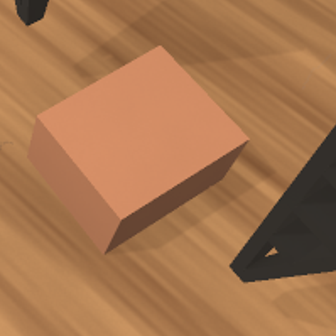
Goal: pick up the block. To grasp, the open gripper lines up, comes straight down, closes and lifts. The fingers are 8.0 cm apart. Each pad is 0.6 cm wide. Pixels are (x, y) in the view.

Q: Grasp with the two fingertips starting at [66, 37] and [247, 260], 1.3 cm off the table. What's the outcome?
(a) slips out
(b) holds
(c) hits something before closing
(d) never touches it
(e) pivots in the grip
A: b
